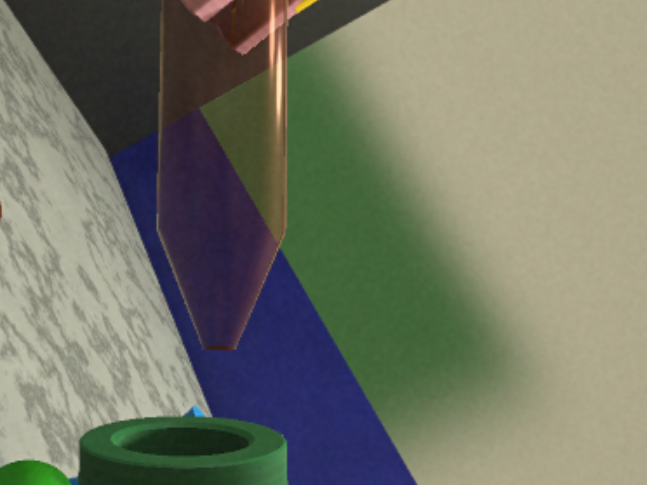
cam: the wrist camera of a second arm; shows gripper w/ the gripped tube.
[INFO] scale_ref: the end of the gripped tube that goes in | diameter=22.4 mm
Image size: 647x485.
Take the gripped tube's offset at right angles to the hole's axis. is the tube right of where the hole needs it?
yes
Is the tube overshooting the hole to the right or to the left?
right
